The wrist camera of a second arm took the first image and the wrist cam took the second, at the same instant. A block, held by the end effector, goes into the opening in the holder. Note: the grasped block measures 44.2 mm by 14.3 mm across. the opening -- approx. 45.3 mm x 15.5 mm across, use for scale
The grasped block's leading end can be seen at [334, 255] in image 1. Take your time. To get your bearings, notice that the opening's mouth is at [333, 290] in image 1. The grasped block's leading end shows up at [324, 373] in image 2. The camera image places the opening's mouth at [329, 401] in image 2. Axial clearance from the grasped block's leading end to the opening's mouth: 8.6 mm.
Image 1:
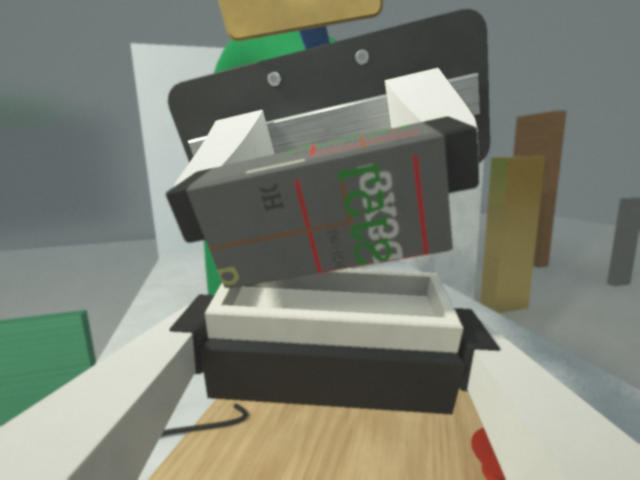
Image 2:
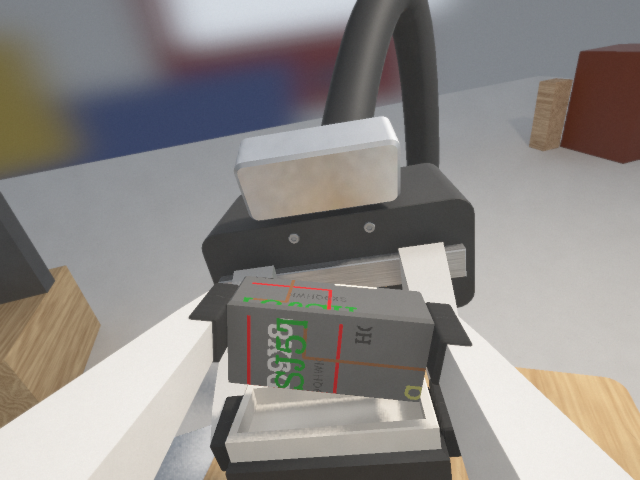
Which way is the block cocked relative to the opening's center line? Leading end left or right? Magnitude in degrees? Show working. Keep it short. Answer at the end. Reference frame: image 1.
Leading end at [334, 255]
20 mm back along its center line: [313, 161]
If it were straight, that would be at [339, 159]
The difference has a component of 26.1 px left
At about 5.4 px/mm, that's 26.1 / 5.4 = 4.8 mm
Its tail end leans asin(4.8 / 20) = 14° that way, so its leading end points right
=> right, 14 degrees

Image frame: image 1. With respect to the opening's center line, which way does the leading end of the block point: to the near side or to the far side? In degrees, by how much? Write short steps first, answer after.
If it were straight, the block would be seen about 62° from end-on
It's seen about 63° from end-on
Its tail end leans 63 - 62 = 1° to the far side, so its leading end points to the near side
=> near side, 1 degree

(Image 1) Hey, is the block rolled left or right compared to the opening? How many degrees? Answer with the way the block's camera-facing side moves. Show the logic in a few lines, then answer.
Across its leading end, its midline runs from [238, 272] to [439, 236]
Matched to the opening, that would run from [238, 271] to [439, 237]
So it's rolled about 1° right
=> right, 1 degree
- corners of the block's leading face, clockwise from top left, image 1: [245, 258], [431, 224], [448, 251], [229, 288]
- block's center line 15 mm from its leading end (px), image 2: [328, 321]
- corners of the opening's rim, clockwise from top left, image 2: [253, 388], [414, 373], [425, 418], [236, 433]
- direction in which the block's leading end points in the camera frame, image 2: [-0.07, 0.95, 0.32]
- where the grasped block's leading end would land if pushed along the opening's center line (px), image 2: [330, 401]
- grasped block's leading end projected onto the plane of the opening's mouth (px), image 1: [333, 290]

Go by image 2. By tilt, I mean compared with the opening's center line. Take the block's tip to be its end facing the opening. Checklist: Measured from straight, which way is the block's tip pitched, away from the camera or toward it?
The tip is pitched 3° away from the camera.
